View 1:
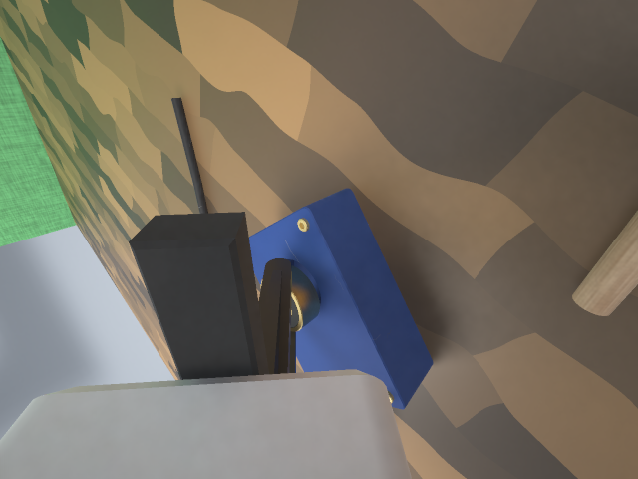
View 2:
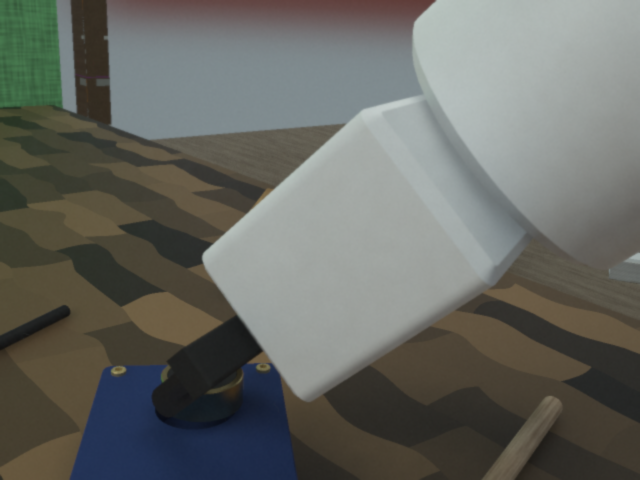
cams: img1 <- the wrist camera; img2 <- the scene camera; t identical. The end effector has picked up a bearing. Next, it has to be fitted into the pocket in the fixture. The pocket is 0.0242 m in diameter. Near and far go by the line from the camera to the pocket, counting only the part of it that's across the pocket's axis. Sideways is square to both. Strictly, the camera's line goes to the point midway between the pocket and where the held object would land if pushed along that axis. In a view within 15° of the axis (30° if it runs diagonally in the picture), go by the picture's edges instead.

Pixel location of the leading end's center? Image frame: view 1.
(297, 292)
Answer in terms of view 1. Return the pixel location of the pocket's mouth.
(298, 286)
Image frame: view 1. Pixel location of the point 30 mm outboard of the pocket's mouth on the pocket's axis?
(235, 329)
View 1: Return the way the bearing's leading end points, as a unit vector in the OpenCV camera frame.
[0.68, -0.35, 0.64]
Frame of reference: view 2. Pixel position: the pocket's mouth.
(196, 406)
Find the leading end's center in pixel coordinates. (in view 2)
(202, 400)
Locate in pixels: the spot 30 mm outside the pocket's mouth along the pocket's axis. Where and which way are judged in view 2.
(195, 314)
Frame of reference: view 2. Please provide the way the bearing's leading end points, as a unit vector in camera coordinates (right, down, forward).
[-0.04, 0.95, 0.30]
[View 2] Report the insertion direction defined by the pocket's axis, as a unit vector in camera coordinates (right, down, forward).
[-0.05, 0.95, 0.31]
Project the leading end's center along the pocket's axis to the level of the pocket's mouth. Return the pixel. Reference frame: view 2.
(202, 409)
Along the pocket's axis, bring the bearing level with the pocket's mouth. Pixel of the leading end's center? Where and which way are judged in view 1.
(302, 289)
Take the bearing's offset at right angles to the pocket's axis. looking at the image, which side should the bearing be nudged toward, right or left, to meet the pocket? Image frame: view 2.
left
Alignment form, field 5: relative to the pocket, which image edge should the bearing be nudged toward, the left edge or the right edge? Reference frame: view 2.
Left edge
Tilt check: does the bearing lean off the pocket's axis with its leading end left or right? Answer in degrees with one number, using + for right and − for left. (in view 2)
0
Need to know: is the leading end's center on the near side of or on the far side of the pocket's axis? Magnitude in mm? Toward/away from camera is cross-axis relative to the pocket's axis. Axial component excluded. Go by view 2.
near side, 1.3 mm
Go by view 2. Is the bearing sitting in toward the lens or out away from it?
in
